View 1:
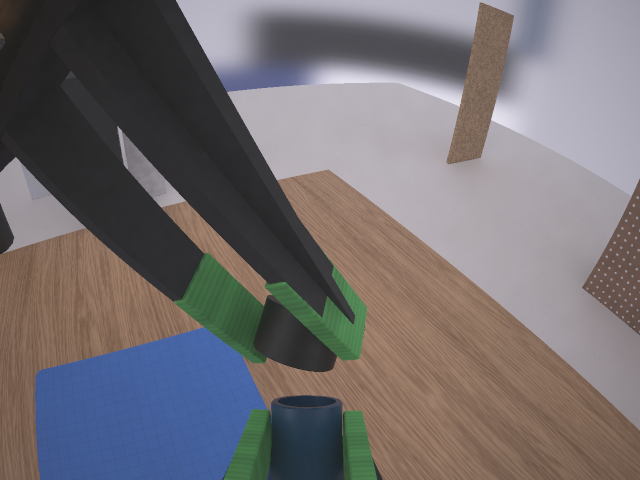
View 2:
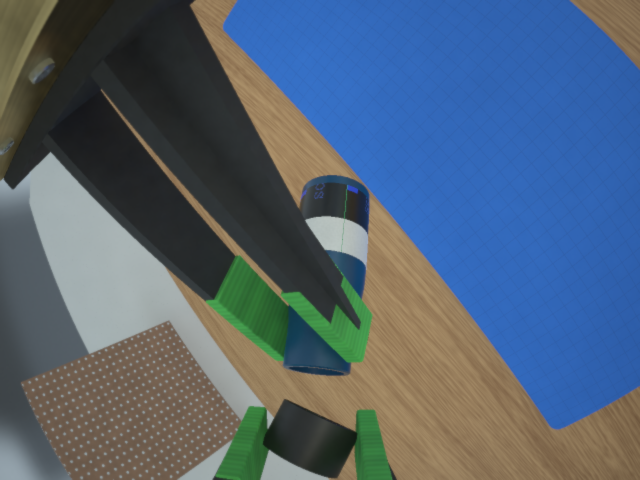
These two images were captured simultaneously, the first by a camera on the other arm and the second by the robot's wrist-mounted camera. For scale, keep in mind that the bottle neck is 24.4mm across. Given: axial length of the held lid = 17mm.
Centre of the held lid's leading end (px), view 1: (293,355)
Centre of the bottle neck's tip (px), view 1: (306,401)
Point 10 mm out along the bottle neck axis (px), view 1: (306,373)
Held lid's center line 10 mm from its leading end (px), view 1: (301,328)
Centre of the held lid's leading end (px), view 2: (322,416)
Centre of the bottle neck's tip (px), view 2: (316,371)
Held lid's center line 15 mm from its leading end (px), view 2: (302,454)
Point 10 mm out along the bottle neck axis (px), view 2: (313,398)
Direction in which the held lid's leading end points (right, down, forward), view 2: [0.44, -0.79, 0.42]
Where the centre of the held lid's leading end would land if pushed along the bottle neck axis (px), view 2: (326,371)
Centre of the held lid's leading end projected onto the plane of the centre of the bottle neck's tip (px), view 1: (293,401)
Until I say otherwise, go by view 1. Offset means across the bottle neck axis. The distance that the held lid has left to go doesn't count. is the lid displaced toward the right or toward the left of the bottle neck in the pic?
toward the left
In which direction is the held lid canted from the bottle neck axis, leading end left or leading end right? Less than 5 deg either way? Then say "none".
Left
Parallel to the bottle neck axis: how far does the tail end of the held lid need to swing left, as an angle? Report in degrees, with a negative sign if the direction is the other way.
16
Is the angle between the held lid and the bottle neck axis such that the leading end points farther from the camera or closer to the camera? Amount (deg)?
Farther, 11 deg
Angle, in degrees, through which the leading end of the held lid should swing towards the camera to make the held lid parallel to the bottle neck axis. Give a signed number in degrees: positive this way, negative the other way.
11
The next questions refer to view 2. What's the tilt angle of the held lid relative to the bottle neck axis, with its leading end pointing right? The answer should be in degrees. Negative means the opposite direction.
20
